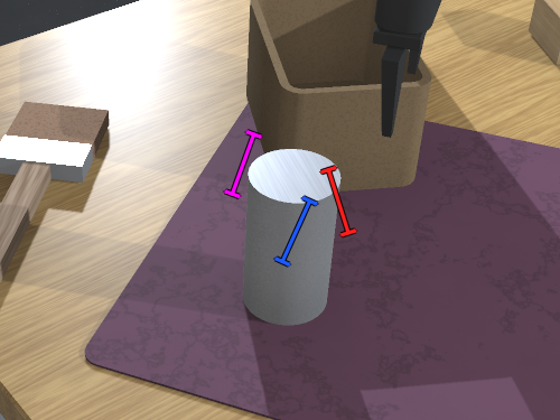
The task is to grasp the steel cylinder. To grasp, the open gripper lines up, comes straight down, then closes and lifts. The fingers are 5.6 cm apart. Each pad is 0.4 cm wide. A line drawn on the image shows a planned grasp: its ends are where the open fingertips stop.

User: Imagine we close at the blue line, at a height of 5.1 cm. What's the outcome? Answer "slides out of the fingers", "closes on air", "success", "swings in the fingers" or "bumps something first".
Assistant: success
